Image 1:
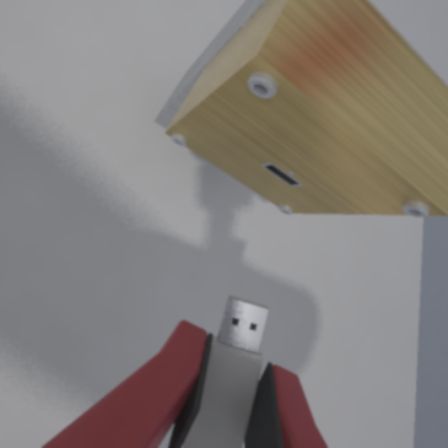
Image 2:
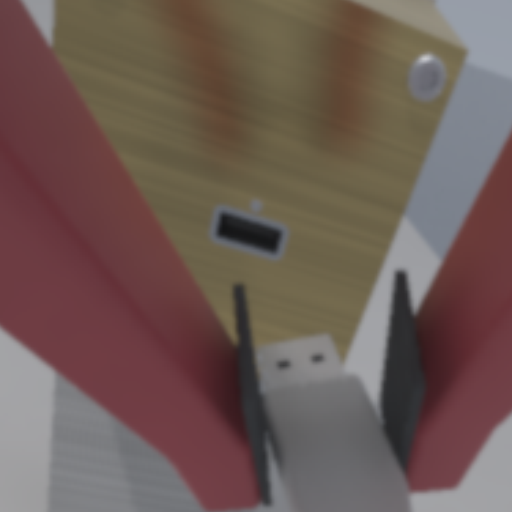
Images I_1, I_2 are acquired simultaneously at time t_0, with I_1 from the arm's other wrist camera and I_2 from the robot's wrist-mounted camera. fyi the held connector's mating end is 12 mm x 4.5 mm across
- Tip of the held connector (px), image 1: x=248, y=301
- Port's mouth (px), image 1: x=281, y=175
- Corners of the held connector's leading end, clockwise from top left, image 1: x=228, y=294, x=266, y=305, x=269, y=309, x=229, y=297
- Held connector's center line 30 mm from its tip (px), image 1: x=218, y=418
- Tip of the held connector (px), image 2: x=293, y=351
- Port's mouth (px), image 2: x=249, y=233
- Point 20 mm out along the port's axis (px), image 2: x=251, y=284
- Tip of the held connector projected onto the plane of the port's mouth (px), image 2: x=281, y=238
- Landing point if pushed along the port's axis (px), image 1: x=297, y=184
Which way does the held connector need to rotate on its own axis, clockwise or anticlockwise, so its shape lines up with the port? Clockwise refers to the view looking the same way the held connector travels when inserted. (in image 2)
Clockwise
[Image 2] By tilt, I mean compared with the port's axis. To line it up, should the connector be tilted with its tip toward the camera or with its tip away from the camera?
Tilt it 5° with its tip away from the camera.
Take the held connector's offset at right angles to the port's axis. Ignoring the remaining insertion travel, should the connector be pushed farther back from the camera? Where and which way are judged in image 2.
No.
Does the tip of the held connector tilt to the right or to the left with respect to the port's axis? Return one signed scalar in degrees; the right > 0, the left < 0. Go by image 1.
-8
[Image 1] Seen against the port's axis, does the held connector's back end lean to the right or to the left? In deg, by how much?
Right, 8 degrees
